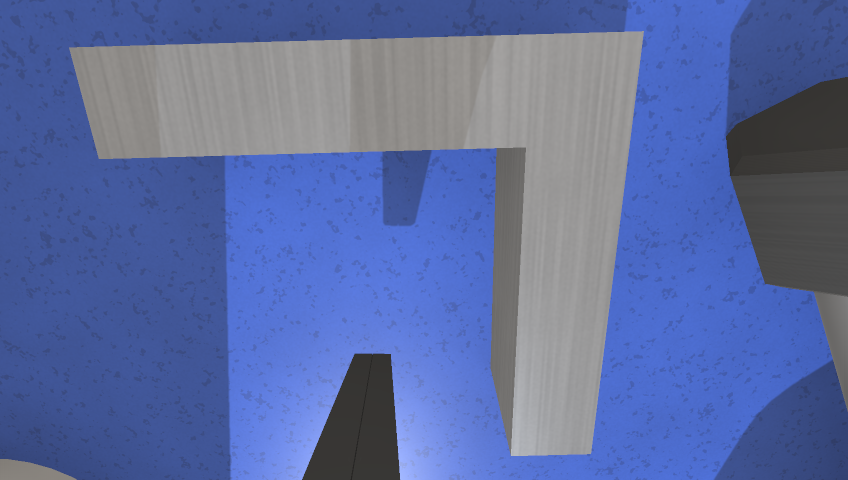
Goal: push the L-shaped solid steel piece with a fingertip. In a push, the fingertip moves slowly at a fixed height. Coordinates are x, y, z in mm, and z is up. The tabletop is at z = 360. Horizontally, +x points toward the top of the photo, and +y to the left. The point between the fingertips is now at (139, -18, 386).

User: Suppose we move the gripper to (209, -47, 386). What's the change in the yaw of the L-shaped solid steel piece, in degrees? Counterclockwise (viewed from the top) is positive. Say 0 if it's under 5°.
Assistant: 0

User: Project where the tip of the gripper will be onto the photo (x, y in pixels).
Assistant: (513, 61)

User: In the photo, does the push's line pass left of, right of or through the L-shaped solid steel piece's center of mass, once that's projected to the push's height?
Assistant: Through it
